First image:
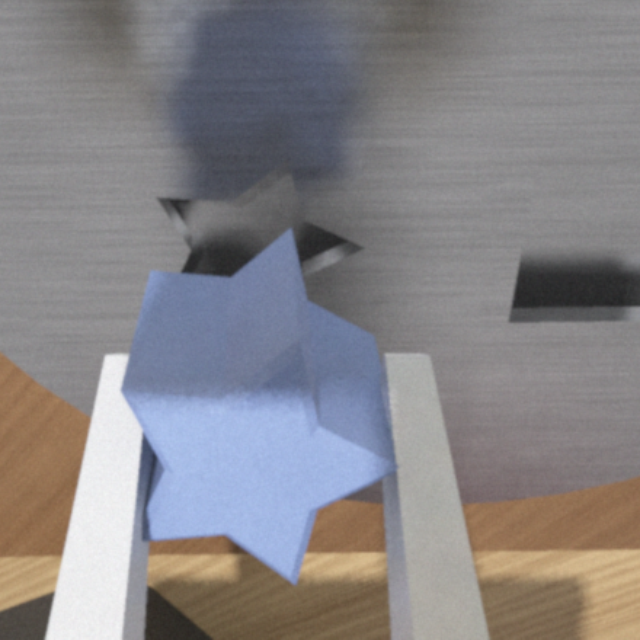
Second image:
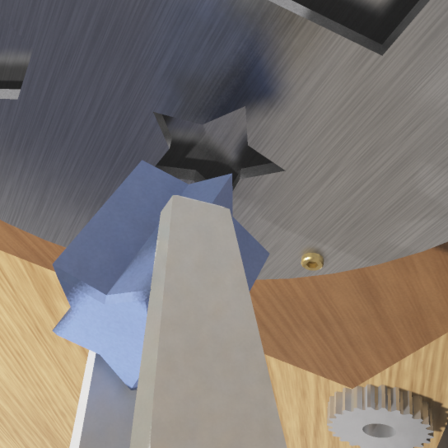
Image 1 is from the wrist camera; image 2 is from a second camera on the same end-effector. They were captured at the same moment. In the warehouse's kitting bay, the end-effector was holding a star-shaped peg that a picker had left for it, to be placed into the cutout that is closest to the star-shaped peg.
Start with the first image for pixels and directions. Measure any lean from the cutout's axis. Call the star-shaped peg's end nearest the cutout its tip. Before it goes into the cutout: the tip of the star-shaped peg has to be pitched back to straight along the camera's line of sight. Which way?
Toward the lens
